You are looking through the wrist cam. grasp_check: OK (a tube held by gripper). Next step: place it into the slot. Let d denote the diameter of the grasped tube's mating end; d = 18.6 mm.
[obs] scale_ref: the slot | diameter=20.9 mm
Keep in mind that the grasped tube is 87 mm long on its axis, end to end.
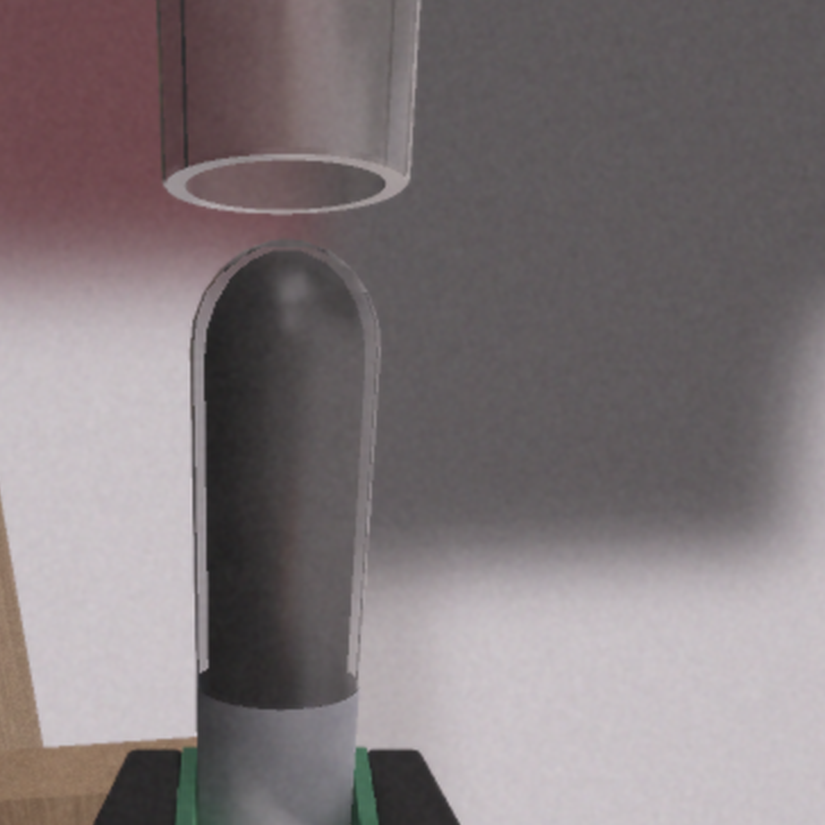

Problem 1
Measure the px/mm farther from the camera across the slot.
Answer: 2.4

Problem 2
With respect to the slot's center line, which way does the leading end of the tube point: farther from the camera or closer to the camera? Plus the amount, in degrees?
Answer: 3 degrees closer

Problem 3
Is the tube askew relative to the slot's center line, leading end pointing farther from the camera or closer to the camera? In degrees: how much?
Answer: 3 degrees closer

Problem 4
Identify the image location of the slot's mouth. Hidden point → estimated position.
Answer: [285, 187]

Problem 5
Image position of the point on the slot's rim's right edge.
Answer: [385, 186]

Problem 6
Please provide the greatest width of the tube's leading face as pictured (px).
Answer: 39

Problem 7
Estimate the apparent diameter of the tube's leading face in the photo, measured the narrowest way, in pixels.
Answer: 5

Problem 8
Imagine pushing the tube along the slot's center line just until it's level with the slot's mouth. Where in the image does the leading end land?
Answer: [288, 150]

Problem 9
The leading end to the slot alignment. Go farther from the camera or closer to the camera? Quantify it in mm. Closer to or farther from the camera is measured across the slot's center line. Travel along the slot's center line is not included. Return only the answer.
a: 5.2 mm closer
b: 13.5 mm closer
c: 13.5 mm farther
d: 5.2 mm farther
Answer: c

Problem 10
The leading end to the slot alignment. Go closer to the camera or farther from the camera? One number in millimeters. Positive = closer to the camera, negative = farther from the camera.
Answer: -13.5

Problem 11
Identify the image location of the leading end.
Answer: [287, 242]

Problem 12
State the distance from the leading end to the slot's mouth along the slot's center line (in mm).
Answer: 7.1

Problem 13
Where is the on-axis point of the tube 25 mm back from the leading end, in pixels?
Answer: [281, 519]

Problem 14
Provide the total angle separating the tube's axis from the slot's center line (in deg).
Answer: 3
